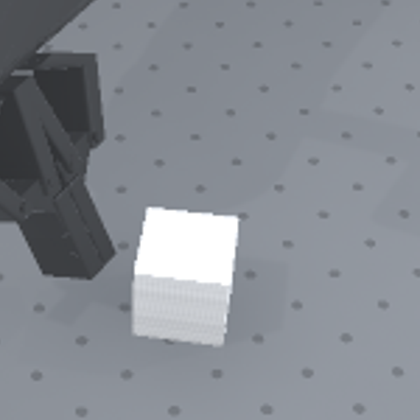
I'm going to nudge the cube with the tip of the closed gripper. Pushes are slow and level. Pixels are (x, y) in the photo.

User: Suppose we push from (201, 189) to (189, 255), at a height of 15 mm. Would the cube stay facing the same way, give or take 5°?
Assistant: Yes
